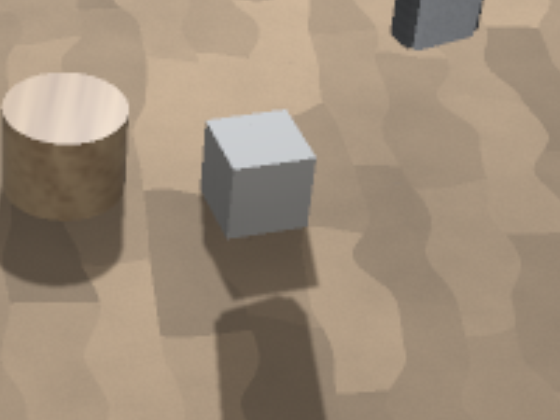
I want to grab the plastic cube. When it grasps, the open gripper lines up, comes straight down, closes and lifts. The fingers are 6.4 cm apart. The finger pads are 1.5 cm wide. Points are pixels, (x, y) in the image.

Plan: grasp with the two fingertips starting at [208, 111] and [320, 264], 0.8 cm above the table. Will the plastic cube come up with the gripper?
Yes
